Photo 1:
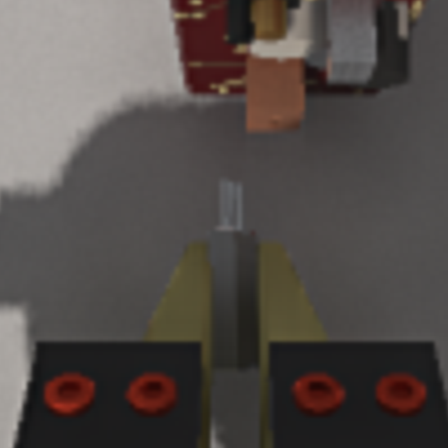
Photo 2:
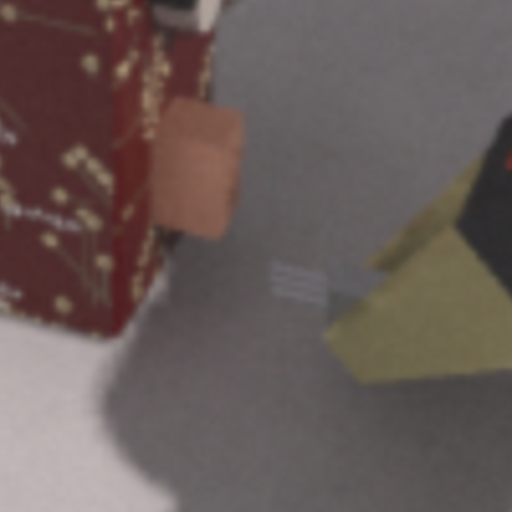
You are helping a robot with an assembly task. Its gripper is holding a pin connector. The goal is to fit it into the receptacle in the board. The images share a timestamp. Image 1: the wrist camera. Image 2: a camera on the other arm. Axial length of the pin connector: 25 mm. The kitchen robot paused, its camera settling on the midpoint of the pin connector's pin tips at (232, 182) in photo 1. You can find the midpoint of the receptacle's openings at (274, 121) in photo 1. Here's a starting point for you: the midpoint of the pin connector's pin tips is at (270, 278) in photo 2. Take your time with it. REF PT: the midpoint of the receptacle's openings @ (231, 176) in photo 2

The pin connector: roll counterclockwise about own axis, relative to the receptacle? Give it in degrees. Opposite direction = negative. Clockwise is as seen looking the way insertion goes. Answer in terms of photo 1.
22

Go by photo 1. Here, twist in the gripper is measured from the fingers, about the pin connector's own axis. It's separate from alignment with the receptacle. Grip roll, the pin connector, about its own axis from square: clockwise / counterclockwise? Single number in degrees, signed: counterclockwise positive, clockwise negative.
22

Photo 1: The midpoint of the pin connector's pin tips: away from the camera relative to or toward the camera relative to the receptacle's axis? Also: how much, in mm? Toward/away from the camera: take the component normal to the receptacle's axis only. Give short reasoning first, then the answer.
Photo 1: leading end at (232, 182), receptacle at (274, 121)
Photo 2: leading end at (270, 278), receptacle at (231, 176)
Let g be the gap along the axis, d the offset away from photo 1's camera, and s the offset to the right in photo 1
s ≈ -5.5 mm
In photo 1 it looks 8.2 mm out along the axis: 0.97 g + 0.24 d + 0.01 s = 8.2
In photo 2 it looks 9.3 mm across the axis (down is positive): 0.78 d - 0.63 s = 9.3
Solving: g = 6.7 mm, d = 7.5 mm
So: away, 7.5 mm

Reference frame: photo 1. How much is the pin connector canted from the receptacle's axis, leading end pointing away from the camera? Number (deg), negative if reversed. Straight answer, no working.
-2

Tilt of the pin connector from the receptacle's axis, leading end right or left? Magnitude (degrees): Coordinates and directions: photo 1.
left, 2 degrees
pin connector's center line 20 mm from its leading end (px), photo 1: (237, 333)
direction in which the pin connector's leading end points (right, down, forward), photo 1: [-0.03, -0.99, 0.16]
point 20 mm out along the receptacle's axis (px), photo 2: (415, 221)
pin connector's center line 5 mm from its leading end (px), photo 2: (316, 290)
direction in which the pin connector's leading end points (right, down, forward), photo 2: [-0.95, -0.26, 0.19]
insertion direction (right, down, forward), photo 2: [-0.94, -0.26, 0.24]
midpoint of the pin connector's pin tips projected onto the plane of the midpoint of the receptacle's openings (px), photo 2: (211, 263)
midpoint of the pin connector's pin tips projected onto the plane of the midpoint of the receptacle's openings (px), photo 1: (232, 134)
